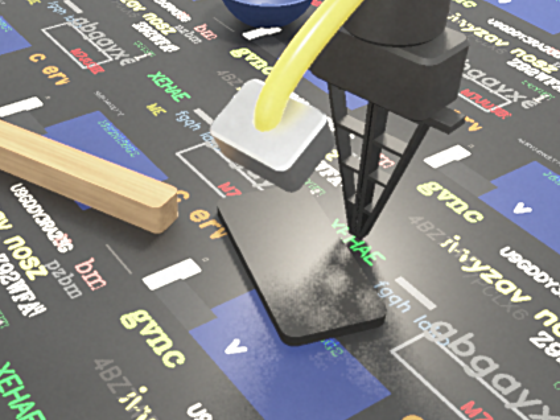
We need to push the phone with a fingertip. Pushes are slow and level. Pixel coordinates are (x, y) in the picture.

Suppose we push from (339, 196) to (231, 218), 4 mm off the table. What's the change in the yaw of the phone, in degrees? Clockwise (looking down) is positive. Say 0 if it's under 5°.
-38
